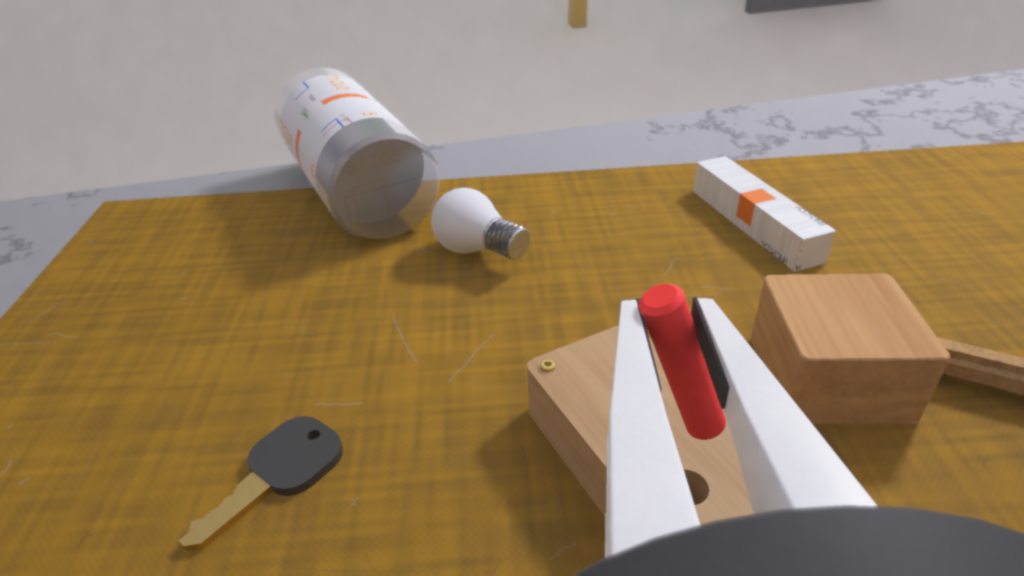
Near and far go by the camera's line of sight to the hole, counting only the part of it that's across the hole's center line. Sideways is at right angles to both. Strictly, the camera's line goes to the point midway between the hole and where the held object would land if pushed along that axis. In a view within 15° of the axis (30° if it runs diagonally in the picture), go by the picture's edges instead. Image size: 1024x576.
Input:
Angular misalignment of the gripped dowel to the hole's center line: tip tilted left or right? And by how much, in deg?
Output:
19.2° right
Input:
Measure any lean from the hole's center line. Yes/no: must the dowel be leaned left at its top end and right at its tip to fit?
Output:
no
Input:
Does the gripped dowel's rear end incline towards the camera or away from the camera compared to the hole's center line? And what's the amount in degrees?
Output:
7.6° towards
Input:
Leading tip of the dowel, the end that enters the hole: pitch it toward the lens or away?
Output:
Toward the lens
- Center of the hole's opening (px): (687, 486)
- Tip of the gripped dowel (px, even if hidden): (706, 426)
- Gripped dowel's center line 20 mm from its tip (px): (684, 364)
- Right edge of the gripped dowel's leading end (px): (721, 427)
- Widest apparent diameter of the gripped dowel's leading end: 30 px
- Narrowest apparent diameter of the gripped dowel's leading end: 23 px
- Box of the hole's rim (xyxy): [665, 469, 709, 505]
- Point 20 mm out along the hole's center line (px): (697, 431)
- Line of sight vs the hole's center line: 38.1°
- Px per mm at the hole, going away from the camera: 3.3
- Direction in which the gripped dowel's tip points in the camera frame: [0.38, 0.74, 0.55]
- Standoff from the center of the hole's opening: 24.1 mm
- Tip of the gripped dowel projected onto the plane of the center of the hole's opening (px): (693, 494)
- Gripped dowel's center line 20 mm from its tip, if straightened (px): (720, 359)
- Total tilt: 20.6°
